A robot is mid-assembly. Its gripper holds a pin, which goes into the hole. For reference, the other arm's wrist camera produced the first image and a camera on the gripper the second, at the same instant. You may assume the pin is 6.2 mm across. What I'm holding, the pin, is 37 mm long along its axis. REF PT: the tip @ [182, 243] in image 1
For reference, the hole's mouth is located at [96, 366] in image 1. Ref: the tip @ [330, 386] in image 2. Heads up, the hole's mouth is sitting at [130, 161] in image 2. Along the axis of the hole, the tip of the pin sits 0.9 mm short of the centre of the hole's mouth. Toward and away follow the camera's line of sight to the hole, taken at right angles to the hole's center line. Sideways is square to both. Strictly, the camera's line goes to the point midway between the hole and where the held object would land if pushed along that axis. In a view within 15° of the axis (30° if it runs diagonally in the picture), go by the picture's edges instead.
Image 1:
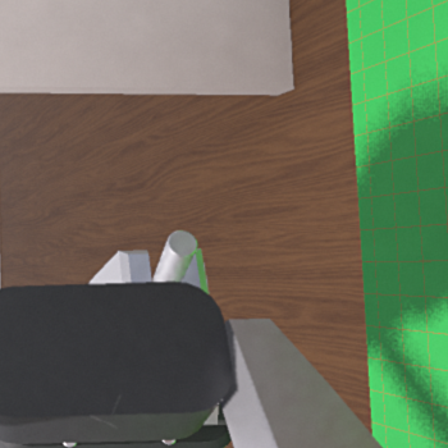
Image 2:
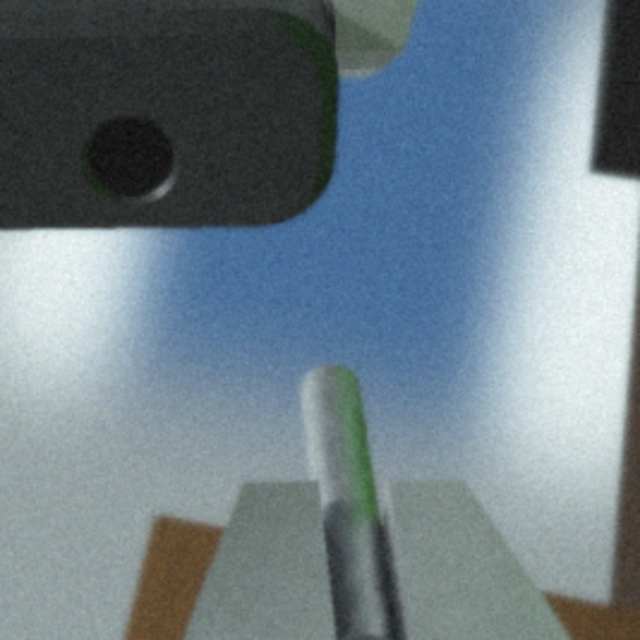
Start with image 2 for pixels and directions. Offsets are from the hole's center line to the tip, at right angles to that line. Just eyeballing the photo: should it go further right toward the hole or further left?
It should go further left.

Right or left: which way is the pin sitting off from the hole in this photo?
right

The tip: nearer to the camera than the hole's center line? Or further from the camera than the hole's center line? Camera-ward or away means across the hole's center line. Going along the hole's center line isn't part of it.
further

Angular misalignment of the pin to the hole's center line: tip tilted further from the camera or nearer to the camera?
nearer

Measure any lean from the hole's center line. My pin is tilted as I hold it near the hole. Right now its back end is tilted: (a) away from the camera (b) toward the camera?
a
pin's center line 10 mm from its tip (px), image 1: [174, 263]
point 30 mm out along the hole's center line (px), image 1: [85, 410]
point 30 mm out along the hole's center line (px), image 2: [117, 335]
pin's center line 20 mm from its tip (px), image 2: [346, 517]
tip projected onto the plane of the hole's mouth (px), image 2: [329, 381]
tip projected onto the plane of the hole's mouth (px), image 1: [183, 241]
